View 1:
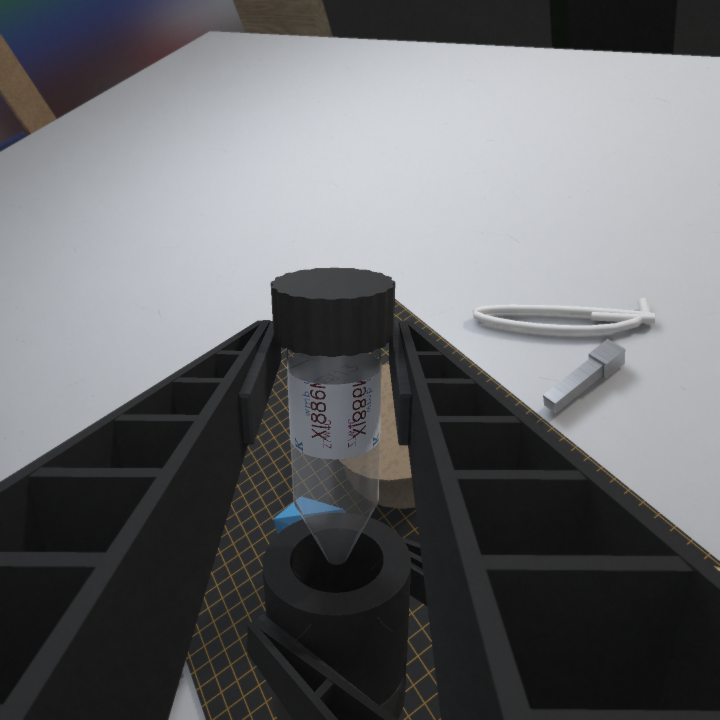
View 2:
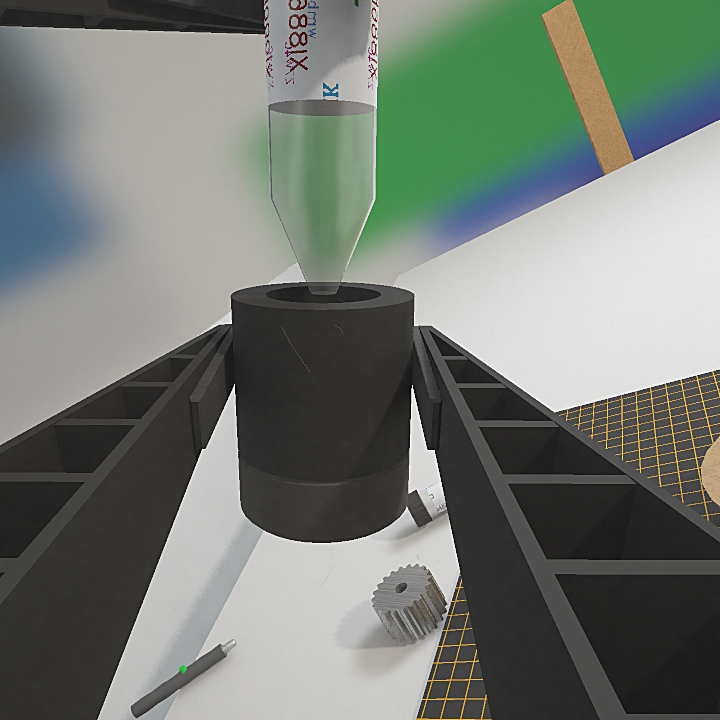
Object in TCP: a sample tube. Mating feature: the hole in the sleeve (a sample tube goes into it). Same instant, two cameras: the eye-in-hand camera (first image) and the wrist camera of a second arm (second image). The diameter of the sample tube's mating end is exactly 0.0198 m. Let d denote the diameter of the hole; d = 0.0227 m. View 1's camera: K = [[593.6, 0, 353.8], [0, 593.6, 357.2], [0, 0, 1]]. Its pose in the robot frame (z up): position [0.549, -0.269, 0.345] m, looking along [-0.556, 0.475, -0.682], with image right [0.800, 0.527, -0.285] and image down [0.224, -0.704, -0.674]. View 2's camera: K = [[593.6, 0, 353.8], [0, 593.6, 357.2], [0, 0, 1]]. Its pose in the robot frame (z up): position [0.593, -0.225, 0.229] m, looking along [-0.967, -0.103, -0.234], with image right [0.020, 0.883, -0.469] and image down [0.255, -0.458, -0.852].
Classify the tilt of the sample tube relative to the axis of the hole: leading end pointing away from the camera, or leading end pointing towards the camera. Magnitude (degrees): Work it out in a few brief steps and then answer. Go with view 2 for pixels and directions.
Leading end at [323, 292]
30 mm back along its center line: [322, 130]
If it were straight, that would be at [322, 130]
The difference has a component of 0.0 px towards the camera
At about 0.63 px/mm, that's 0.0 / 0.63 = 0.0 mm
Its tail end leans asin(0.0 / 30) = 0° that way
Answer: 0 deg
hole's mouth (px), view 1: [336, 558]
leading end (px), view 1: [336, 557]
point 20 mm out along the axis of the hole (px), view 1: [336, 488]
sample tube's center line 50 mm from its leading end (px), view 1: [334, 367]
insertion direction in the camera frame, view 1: [0.00, 0.93, 0.37]
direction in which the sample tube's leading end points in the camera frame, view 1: [0.00, 0.93, 0.37]
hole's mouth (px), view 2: [323, 293]
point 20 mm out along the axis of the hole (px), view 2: [322, 187]
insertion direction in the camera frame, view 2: [-0.01, 0.97, 0.25]
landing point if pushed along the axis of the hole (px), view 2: [323, 293]
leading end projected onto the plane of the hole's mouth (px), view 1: [336, 558]
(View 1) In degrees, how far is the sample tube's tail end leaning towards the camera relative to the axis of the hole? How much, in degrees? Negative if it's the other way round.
0
